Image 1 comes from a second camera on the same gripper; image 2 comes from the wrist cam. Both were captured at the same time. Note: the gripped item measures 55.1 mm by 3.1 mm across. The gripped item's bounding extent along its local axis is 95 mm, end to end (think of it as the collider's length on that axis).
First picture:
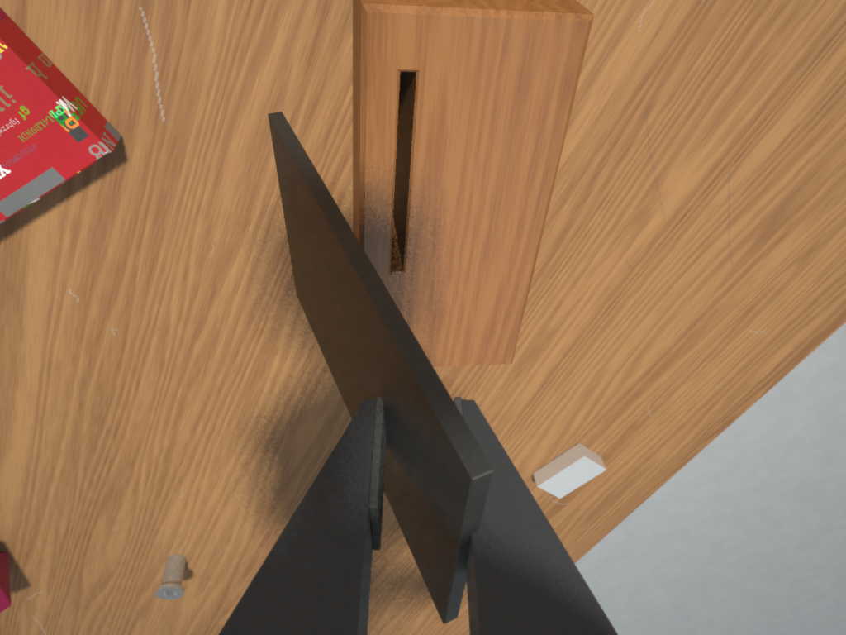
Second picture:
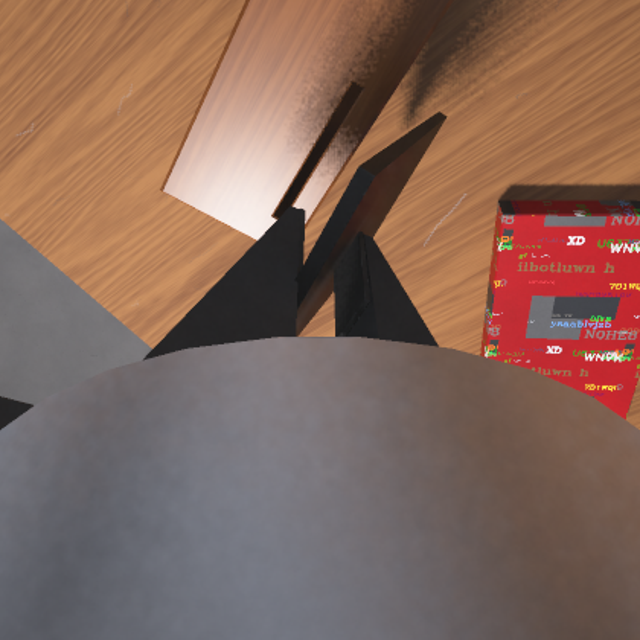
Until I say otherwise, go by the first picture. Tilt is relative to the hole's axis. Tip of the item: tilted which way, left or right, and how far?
17° to the left
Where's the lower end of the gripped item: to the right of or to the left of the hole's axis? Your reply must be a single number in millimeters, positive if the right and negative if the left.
-29
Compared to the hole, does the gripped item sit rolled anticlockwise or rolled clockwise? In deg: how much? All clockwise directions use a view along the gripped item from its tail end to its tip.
Anticlockwise, 4°
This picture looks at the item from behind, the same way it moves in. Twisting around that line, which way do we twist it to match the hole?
Clockwise.
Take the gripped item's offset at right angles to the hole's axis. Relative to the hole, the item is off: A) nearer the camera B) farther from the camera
B
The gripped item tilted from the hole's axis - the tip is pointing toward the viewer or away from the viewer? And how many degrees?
Toward, 7°
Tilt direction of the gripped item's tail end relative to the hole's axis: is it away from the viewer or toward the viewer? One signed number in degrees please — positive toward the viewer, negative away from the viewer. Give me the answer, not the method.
-7
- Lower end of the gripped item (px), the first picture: (289, 214)
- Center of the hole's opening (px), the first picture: (402, 184)
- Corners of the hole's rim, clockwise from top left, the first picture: (400, 72), (416, 72), (403, 272), (390, 273)
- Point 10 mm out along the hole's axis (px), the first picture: (406, 204)
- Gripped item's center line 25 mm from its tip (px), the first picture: (321, 277)
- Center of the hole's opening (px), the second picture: (314, 156)
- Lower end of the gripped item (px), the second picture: (398, 187)
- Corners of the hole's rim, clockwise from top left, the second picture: (352, 82), (363, 88), (282, 221), (272, 216)
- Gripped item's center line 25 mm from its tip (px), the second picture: (381, 206)
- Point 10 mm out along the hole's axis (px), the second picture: (311, 169)
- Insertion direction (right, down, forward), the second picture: [0.11, -0.51, 0.85]
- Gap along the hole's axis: 4 mm
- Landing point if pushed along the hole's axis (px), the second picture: (398, 182)
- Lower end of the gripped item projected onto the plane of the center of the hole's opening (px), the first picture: (290, 207)
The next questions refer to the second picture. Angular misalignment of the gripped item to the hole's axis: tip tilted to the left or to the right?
Right
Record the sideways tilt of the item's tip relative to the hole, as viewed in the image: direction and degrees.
Right, 14°
